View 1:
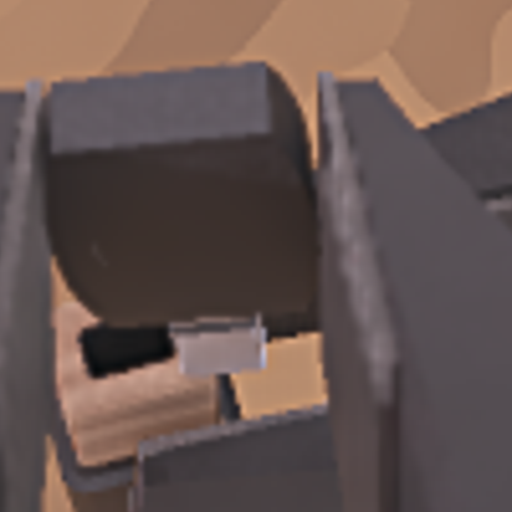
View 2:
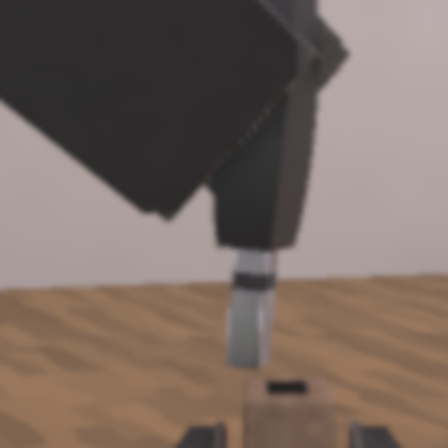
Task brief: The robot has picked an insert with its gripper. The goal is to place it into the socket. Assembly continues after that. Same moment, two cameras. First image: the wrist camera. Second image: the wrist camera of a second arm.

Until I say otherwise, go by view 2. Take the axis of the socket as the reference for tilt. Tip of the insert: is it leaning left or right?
Left.

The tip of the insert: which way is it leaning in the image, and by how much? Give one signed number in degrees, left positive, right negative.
5.4°

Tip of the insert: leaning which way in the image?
Left

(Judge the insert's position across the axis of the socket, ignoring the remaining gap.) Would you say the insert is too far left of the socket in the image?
Yes

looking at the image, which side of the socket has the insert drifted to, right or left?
left

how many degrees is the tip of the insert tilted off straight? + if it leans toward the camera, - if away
+2.8°

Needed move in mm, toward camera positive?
-6 mm

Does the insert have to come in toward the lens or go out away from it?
out
